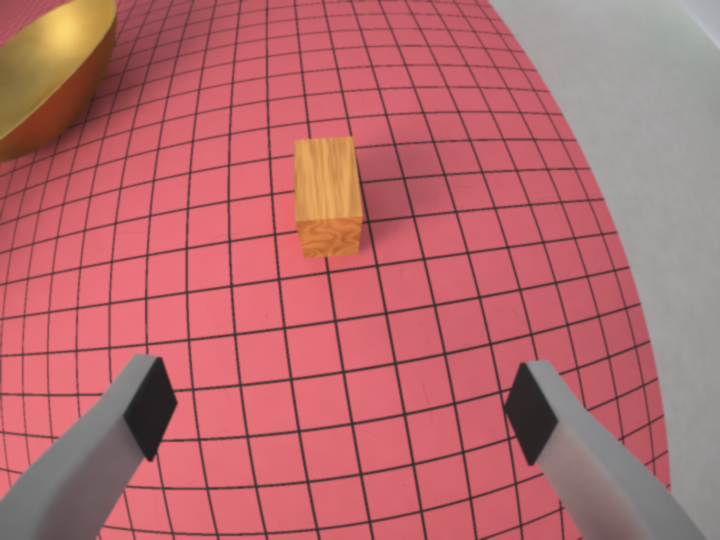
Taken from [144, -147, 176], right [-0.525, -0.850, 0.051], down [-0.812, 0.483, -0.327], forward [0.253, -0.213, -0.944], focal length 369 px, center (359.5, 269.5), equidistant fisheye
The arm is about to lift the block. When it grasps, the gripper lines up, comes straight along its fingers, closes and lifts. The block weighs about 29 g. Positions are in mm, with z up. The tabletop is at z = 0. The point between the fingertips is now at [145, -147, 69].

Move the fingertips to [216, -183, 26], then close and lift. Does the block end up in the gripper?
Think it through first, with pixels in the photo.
Open fingertips: [219, 211] and [439, 215]
Their height above the table: 26 mm
Way in: clear.
The fingers overlap it by 21 mm from their tips.
Width at the pads: 28 mm
Once gripped, the pads press on it head-on.
Weight: about 29 g
Center of mass: [327, 199]
The pads can hold that.
Answer: Yes
